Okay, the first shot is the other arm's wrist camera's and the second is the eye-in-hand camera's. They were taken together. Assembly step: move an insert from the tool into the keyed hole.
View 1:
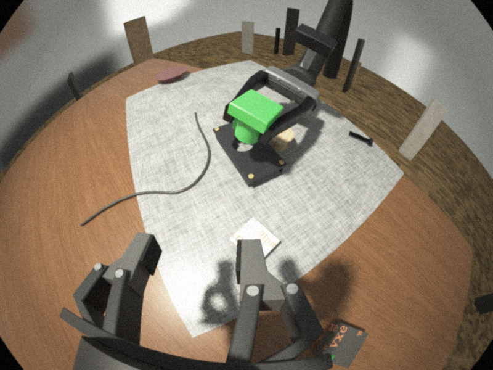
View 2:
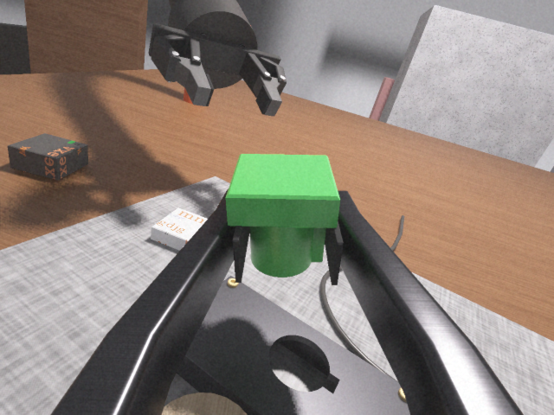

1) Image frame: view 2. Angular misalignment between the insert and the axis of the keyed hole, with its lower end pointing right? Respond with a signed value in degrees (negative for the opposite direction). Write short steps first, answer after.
Lower end at [281, 256]
30 mm back along its center line: [282, 199]
If it were straight, that would be at [299, 199]
The difference has a component of 14.9 px left
At about 2.4 px/mm, that's 14.9 / 2.4 = 6.2 mm
Its rear end leans asin(6.2 / 30) = 12° that way, so its lower end points right
=> 12
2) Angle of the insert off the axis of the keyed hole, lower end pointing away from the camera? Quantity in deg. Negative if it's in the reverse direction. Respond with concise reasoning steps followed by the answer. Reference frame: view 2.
Lower end at [281, 256]
30 mm back along its center line: [282, 199]
If it were straight, that would be at [299, 199]
The difference has a component of 3.9 px toward the camera
At about 1.04 px/mm, that's 3.9 / 1.04 = 3.8 mm
Its rear end leans asin(3.8 / 30) = 7° that way, so its lower end points away from the camera
=> 7
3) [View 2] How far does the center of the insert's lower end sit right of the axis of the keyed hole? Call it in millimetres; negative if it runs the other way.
-24.4
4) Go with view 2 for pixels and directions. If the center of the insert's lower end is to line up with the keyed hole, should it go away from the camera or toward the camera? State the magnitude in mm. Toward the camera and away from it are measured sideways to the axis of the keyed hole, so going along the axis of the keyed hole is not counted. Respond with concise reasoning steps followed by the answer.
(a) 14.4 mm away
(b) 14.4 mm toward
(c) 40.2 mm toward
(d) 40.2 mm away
View 2: lower end at [281, 256], keyed hole at [299, 361]
View 1: lower end at [247, 134], keyed hole at [242, 143]
Let g be the gap along the axis, d the offset away from view 2's camera, and s the offset to the right in view 2
s ≈ -24.4 mm
In view 2 it looks 35.8 mm out along the axis: 0.66 g + 0.75 d + 0.08 s = 35.8
In view 1 it looks 10.2 mm out along the axis: 0.72 g - 0.47 d + 0.51 s = 10.2
Solving: g = 40.8 mm, d = 14.4 mm
=> b
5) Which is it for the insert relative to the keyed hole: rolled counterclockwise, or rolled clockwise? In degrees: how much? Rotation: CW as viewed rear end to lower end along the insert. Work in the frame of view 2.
Counterclockwise, 30°
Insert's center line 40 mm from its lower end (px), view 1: [257, 106]
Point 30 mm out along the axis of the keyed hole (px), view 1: [242, 126]
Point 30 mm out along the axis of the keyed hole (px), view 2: [319, 315]
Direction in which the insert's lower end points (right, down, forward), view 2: [-0.01, 0.86, 0.52]
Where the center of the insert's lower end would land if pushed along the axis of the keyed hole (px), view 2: [261, 318]
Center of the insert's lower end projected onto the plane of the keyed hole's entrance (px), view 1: [247, 158]
